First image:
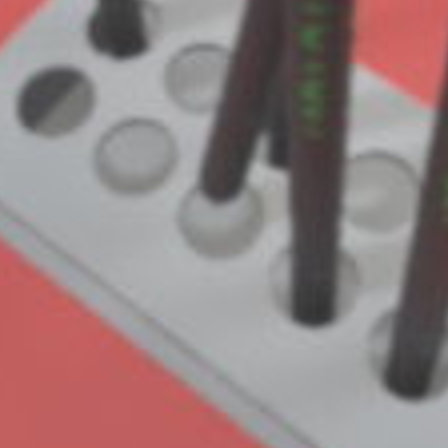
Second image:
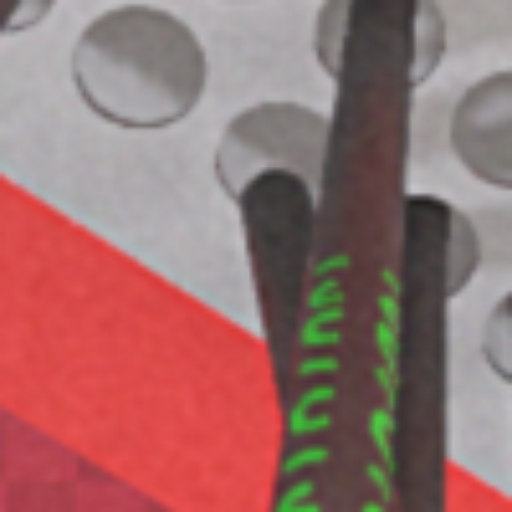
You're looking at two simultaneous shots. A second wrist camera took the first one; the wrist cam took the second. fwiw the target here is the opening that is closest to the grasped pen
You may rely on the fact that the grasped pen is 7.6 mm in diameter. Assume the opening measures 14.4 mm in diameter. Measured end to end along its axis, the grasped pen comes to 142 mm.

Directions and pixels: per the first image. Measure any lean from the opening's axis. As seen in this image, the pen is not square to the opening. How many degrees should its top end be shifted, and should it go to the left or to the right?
10.6 degrees, to the left
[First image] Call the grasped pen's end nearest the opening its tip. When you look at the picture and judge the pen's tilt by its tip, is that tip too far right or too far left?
The tip is too far left.
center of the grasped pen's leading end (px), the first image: [213, 205]
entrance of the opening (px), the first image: [221, 217]
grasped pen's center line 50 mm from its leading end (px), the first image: [261, 50]
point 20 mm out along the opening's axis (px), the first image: [214, 166]
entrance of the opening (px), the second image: [280, 161]
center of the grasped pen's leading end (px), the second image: [266, 168]
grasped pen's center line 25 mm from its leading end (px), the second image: [290, 267]
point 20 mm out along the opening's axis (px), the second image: [263, 241]
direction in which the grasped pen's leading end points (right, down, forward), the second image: [-0.24, -0.30, 0.92]
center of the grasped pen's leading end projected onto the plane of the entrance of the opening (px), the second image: [269, 155]
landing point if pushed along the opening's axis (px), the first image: [214, 213]
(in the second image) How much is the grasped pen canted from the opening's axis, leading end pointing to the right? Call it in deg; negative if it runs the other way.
-10.1
